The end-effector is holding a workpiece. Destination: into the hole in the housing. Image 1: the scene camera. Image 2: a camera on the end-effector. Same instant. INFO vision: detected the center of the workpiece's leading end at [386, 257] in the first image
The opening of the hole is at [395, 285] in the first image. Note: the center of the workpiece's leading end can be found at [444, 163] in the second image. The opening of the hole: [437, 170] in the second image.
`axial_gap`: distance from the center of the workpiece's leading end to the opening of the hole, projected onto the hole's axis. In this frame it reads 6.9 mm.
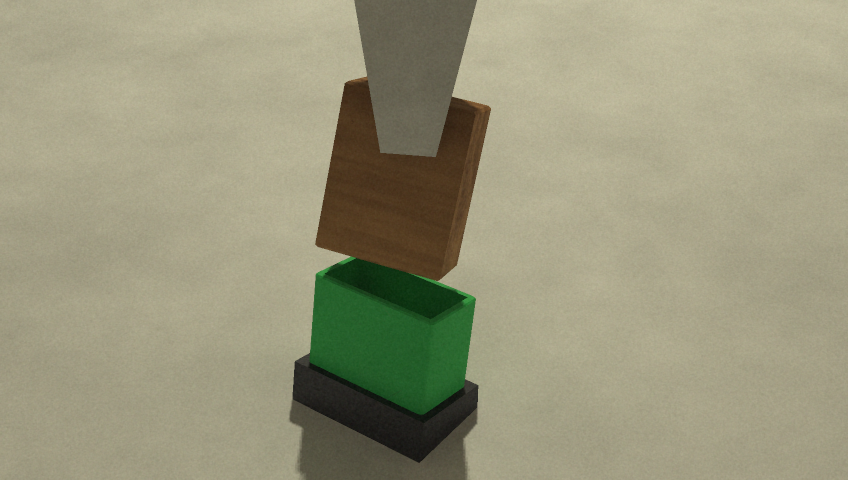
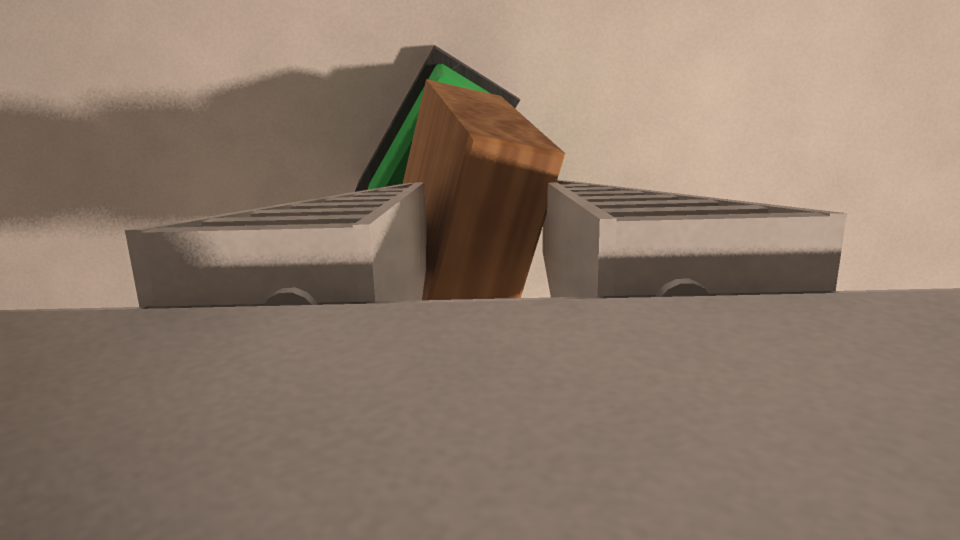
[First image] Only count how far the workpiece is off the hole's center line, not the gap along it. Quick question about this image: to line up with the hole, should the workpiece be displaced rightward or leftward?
It should be displaced rightward.

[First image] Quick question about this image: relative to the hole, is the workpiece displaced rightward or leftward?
It's displaced leftward.

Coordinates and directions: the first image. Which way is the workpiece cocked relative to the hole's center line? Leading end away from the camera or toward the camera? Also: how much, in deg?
9° toward

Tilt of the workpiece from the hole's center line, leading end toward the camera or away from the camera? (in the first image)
toward

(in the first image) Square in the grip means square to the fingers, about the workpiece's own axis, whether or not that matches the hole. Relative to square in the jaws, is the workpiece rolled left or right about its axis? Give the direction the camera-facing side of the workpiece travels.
left

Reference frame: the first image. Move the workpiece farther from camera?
No

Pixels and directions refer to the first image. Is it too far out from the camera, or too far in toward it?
Too far out from the camera, 1.7 mm.

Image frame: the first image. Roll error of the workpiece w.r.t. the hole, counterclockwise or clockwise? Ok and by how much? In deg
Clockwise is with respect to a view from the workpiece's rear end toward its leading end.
17° counterclockwise

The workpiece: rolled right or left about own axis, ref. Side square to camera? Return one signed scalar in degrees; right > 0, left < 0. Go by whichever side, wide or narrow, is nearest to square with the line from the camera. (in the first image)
-15

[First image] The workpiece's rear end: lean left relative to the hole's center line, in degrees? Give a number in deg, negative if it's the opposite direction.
-5

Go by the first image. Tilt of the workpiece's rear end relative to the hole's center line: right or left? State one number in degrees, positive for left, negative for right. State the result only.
-5

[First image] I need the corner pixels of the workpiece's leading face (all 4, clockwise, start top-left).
[318, 247], [338, 235], [453, 267], [437, 281]

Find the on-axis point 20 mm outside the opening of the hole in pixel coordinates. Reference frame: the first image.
[402, 214]

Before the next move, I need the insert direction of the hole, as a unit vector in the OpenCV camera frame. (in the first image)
[-0.10, 0.90, 0.41]

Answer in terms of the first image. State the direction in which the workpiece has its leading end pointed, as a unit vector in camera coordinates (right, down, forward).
[-0.20, 0.94, 0.27]

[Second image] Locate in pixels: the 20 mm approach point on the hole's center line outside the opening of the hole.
[439, 193]

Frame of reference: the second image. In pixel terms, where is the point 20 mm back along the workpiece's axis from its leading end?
[463, 194]

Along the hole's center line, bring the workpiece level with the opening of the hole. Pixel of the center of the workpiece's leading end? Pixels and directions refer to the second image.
[444, 156]

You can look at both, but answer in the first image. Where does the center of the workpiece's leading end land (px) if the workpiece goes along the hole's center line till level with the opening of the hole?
[384, 281]

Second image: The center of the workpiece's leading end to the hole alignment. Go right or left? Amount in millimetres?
1.5 mm left

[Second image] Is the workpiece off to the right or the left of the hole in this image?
The right

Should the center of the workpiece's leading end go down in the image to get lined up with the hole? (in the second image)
yes
